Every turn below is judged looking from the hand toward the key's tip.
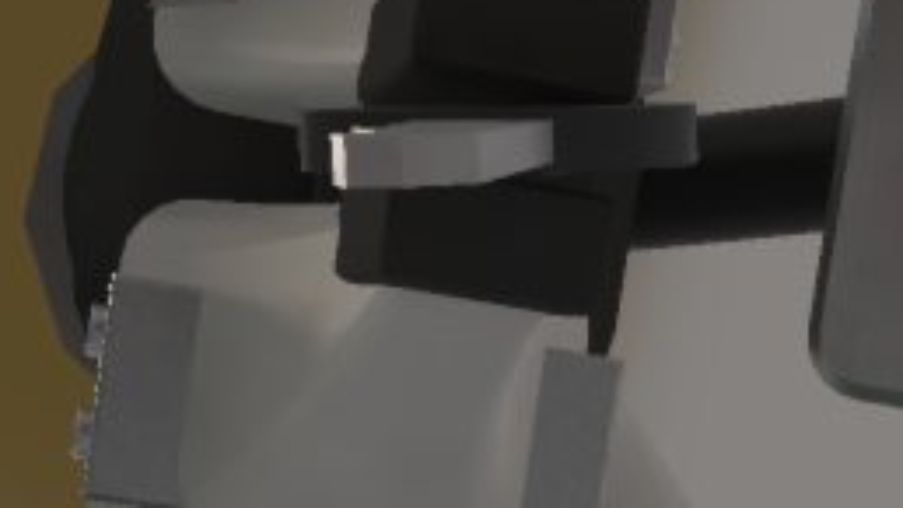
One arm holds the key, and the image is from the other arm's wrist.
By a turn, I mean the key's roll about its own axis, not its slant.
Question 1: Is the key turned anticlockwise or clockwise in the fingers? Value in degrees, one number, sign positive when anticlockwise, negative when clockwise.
-10
